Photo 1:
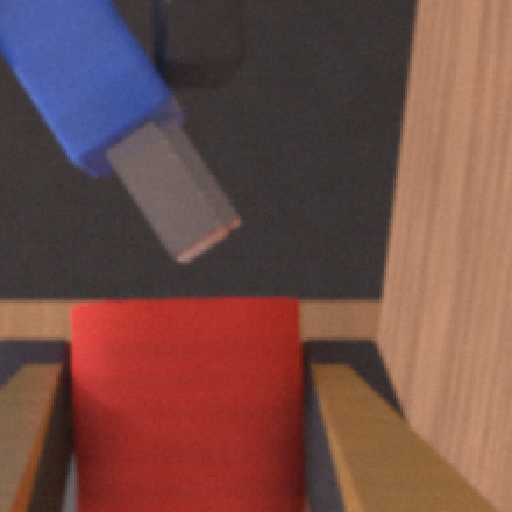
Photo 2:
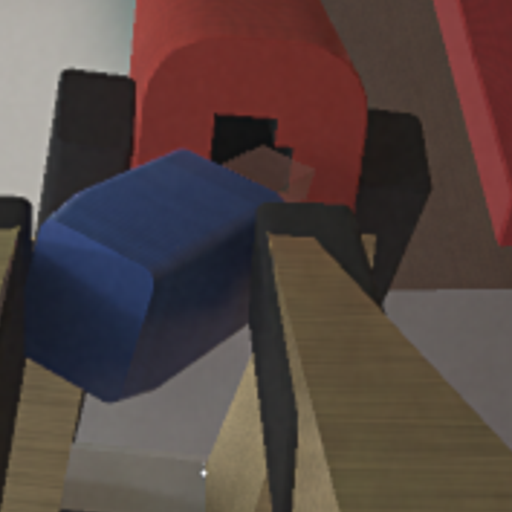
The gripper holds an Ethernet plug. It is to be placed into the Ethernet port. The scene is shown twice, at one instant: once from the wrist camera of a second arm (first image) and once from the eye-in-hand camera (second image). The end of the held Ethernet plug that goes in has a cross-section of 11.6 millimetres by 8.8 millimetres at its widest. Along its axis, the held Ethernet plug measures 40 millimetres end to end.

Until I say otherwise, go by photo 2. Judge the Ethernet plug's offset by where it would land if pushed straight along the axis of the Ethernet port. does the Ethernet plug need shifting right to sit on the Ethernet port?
no

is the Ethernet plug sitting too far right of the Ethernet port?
yes

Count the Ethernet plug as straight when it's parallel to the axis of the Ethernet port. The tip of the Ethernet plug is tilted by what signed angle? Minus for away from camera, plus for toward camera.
-14°

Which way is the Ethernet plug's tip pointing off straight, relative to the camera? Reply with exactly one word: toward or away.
away

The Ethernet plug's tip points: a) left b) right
b

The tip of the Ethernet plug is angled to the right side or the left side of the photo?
It is angled to the right side.

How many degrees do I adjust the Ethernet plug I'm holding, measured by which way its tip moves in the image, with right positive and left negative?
-28°

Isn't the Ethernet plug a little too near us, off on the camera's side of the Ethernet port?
No

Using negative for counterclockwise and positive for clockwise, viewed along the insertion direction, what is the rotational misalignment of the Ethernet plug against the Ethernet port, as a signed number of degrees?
+11°

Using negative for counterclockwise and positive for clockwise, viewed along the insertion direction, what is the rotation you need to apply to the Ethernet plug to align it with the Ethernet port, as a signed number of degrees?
-11°
